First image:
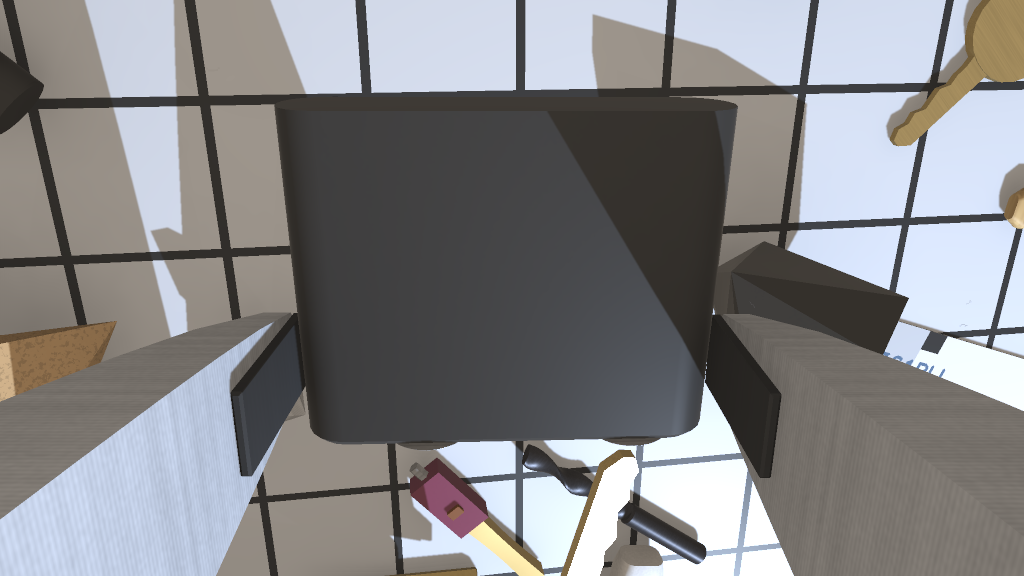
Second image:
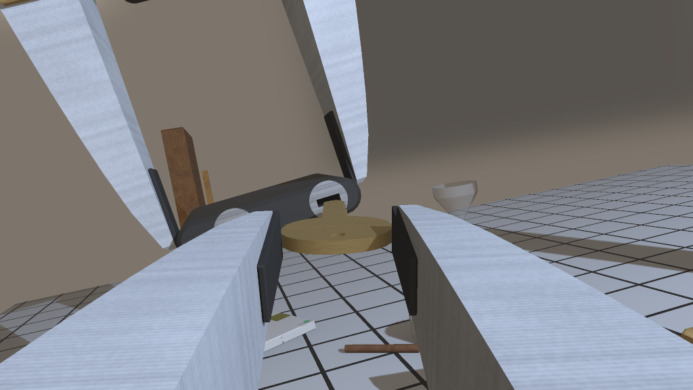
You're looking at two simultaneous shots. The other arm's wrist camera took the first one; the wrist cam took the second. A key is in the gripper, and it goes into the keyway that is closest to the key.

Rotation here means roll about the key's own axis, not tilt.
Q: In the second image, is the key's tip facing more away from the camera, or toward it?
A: away
